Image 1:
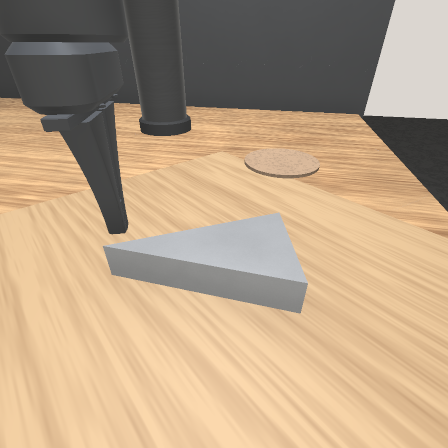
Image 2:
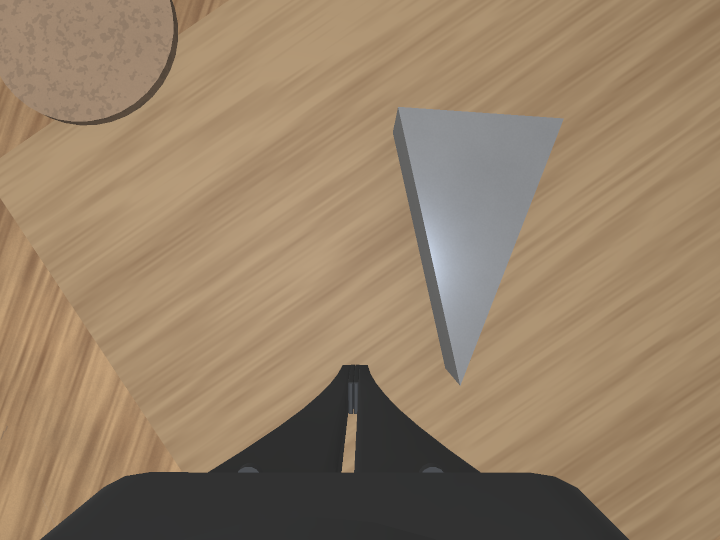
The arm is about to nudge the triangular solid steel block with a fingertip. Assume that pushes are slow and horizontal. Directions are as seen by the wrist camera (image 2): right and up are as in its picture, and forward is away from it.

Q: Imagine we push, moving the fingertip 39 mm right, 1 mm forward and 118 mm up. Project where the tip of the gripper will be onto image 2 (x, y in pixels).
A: (435, 136)

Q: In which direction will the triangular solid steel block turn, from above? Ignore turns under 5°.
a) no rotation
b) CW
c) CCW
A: b

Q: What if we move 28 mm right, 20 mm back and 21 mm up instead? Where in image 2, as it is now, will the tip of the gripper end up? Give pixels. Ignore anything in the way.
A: (420, 344)
